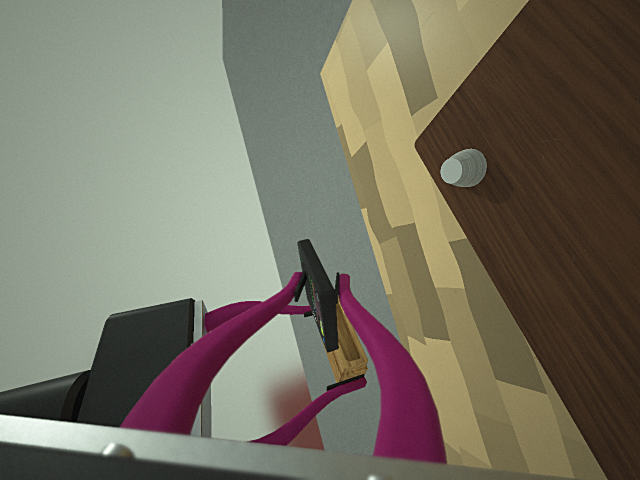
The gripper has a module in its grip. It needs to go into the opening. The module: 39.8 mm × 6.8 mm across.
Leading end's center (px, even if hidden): (321, 321)
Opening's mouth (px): (341, 327)
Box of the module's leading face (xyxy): [308, 296, 336, 351]
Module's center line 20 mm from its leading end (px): (318, 299)
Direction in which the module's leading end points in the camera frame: [0.08, 0.79, 0.61]
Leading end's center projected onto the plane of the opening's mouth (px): (318, 338)
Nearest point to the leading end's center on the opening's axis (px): (347, 310)
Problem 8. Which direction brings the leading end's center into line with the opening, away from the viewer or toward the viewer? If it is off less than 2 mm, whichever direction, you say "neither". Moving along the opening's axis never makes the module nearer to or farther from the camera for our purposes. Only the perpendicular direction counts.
Away
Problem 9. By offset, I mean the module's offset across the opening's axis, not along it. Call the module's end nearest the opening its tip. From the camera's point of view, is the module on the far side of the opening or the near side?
The near side
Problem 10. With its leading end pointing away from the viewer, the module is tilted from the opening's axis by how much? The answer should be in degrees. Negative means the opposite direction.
-2
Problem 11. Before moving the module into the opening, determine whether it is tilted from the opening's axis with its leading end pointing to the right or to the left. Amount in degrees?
Right, 11°
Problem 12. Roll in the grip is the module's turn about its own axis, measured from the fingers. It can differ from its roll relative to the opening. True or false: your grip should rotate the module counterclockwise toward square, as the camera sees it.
False
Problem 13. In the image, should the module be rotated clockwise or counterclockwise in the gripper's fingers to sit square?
clockwise
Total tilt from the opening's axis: 11°
